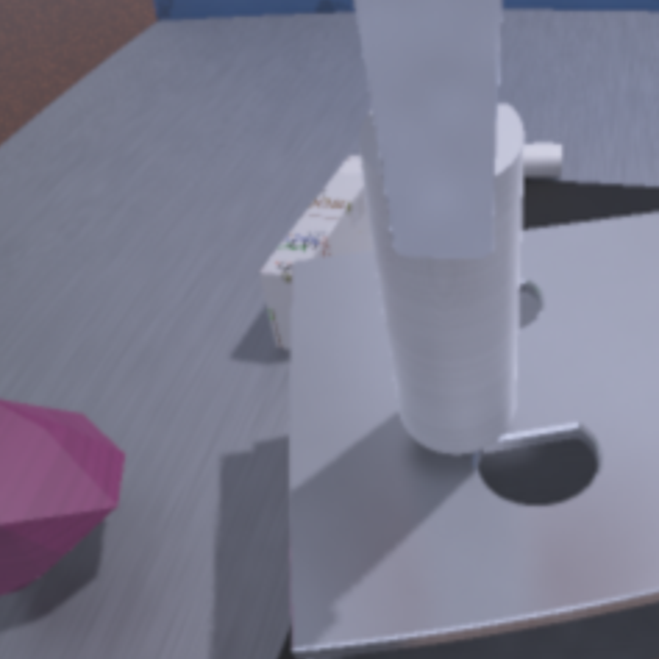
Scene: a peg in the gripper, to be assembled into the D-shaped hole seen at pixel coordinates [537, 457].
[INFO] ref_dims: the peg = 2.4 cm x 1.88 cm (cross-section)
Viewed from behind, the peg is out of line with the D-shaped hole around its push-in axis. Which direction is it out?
Clockwise
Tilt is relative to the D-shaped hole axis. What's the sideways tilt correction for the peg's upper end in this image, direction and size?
Left, 2°
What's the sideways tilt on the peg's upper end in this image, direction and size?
Right, 2°
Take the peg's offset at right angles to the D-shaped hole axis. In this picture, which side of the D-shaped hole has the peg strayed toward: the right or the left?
It has strayed toward the left.
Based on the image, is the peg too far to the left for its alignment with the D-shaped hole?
Yes
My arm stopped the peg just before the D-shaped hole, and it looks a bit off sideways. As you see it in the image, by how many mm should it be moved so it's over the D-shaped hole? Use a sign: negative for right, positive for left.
-15.6 mm
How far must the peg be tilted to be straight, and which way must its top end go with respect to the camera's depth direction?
15 degrees, top end away from the camera
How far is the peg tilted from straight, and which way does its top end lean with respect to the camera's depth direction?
15 degrees, top end toward the camera
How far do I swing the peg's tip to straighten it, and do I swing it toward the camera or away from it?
15°, toward the camera
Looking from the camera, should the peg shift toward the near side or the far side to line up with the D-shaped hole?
Near side
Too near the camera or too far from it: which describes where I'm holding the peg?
Too far from it.
